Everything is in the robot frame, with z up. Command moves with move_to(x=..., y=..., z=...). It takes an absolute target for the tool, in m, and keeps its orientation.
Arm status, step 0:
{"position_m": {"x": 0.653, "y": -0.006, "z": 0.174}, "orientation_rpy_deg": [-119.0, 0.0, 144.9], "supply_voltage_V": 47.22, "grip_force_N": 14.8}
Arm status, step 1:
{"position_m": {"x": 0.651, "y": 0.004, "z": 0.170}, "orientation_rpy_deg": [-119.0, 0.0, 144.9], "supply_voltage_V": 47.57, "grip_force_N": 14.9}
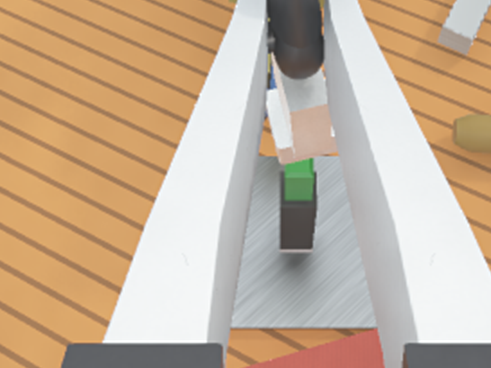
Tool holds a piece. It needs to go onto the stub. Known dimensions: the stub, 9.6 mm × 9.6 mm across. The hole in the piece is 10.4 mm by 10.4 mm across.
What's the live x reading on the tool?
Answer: 0.651
